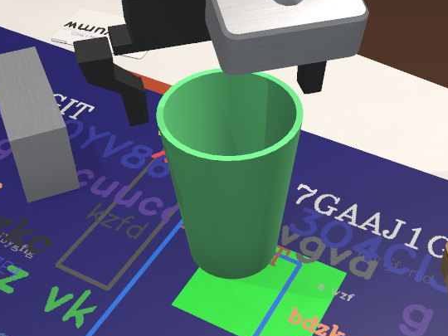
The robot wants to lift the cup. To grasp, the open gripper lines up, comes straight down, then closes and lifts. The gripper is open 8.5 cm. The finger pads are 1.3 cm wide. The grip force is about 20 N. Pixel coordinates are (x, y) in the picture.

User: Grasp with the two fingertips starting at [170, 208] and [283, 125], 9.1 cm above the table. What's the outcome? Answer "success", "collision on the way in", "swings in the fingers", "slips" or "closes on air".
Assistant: collision on the way in
